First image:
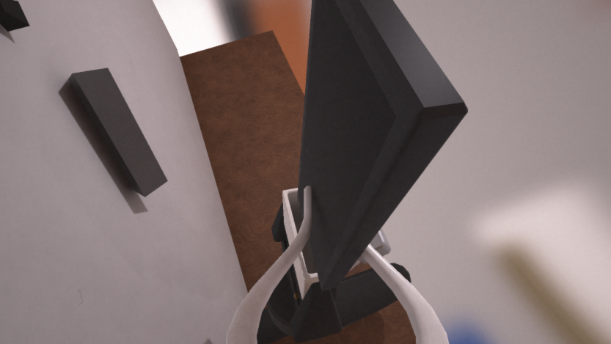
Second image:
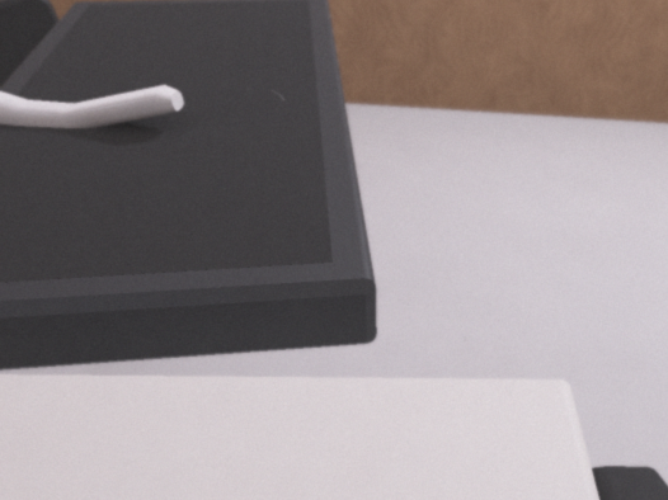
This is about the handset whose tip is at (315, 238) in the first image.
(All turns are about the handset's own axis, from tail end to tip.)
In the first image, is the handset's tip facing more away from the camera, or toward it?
Away
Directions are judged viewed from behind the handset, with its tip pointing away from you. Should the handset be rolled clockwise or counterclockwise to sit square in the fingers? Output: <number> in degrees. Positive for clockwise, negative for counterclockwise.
13
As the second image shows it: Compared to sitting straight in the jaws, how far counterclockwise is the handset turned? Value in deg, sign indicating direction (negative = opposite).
-13
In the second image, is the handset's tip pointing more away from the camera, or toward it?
Toward
